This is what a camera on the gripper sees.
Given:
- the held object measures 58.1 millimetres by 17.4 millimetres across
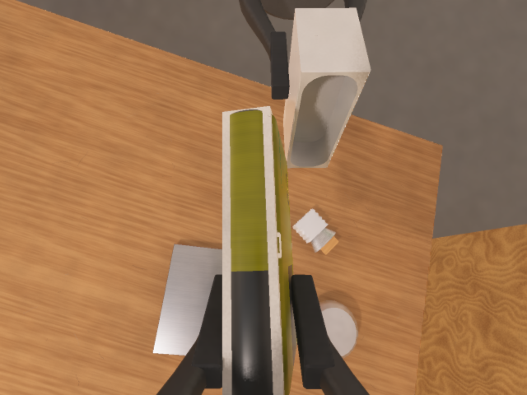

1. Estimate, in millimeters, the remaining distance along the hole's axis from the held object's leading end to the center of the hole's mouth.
7.9 mm
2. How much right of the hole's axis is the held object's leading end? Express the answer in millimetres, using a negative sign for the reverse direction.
-23.9
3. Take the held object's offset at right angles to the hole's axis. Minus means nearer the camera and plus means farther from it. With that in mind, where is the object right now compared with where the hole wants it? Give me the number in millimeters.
-5.4 mm
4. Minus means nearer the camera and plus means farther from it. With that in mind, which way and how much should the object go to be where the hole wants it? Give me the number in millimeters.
+5.4 mm
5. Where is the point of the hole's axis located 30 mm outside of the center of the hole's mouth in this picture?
(324, 195)
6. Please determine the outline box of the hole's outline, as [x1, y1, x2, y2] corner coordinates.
[290, 75, 357, 166]
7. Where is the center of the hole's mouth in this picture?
(317, 132)
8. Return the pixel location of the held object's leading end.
(261, 145)
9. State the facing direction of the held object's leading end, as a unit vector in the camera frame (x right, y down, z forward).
[-0.04, -0.97, 0.22]
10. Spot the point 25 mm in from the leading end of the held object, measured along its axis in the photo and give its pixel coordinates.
(263, 204)
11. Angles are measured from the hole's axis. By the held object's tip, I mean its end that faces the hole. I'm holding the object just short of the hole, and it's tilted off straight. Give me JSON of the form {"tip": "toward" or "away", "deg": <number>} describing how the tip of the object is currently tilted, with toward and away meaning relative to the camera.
{"tip": "toward", "deg": 11}
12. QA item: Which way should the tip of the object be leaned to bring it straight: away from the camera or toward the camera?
The tip should be leaned 11° away from the camera.
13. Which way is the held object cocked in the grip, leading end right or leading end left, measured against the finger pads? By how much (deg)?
2° left
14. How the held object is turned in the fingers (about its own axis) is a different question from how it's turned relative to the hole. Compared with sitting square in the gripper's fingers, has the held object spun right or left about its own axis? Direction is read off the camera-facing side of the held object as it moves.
Left
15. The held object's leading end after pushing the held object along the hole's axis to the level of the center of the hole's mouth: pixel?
(261, 129)
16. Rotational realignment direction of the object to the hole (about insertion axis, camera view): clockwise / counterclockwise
clockwise
